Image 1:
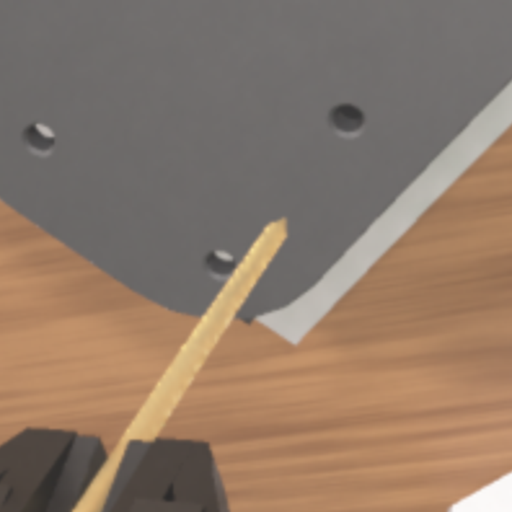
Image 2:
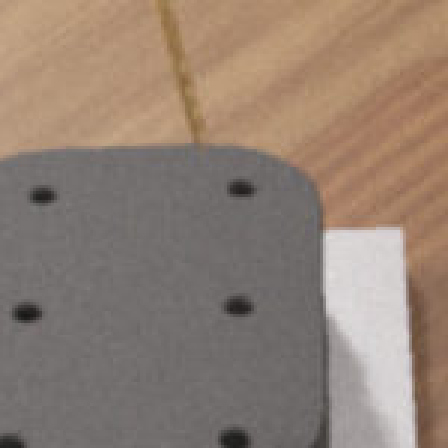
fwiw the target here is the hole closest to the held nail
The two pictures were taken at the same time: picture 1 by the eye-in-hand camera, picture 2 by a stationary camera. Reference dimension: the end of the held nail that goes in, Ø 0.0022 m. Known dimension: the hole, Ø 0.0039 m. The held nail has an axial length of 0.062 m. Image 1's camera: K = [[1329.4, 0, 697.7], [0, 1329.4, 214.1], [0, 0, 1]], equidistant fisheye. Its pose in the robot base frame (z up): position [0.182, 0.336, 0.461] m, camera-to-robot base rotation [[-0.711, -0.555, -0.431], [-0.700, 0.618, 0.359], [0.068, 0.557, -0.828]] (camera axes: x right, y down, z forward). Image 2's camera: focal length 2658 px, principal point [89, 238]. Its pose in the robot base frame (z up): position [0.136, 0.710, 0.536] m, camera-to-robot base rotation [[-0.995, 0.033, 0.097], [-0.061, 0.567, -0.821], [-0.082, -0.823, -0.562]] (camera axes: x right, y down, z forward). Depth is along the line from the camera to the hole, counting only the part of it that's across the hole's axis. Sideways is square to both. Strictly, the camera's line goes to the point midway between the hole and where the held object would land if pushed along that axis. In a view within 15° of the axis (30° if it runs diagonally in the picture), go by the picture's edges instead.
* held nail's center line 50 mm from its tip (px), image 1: [101, 496]
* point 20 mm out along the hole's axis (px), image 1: [319, 212]
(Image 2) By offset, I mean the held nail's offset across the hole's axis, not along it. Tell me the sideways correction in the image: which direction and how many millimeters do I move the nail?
Right, 3.5 mm
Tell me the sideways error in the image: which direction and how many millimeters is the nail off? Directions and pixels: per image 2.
Left, 3.5 mm
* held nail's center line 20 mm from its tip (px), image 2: [166, 18]
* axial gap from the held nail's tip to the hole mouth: 25.1 mm
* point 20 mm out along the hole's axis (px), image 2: [232, 183]
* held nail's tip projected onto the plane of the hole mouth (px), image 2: [213, 305]
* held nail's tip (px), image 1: [284, 220]
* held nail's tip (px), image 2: [203, 152]
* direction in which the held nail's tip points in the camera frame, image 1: [0.00, -0.40, 0.92]
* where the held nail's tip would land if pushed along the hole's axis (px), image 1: [324, 103]
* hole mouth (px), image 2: [239, 305]
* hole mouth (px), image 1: [347, 120]
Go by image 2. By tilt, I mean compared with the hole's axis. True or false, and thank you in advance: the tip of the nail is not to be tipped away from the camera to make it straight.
False
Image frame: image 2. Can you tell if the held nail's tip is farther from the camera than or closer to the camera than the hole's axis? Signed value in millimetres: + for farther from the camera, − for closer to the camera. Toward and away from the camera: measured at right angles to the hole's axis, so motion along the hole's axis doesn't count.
0.3
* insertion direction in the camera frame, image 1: [-0.07, -0.56, 0.83]
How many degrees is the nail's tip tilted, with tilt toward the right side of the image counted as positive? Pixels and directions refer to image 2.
10°
